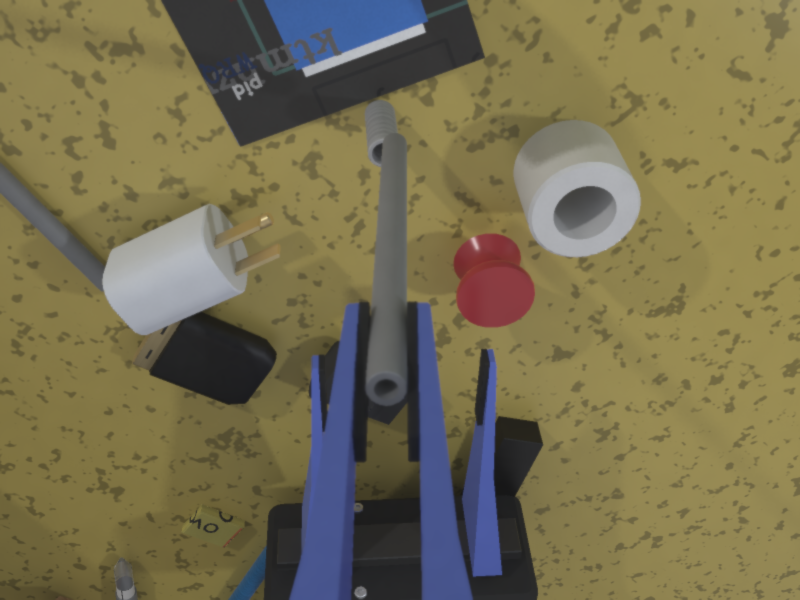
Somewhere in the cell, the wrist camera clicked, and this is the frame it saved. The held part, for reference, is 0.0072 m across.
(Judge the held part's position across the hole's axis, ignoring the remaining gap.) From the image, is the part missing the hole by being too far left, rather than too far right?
No
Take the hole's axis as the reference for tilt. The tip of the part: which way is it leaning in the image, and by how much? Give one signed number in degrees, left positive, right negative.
-3°
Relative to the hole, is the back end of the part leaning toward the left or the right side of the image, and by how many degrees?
Toward the left side, 3 degrees
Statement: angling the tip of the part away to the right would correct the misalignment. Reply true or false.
false
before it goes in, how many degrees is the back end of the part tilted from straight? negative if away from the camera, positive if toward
+10°
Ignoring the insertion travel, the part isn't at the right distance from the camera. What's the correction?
Move it farther from the camera.
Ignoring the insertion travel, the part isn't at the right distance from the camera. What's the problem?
It's too close to the camera.
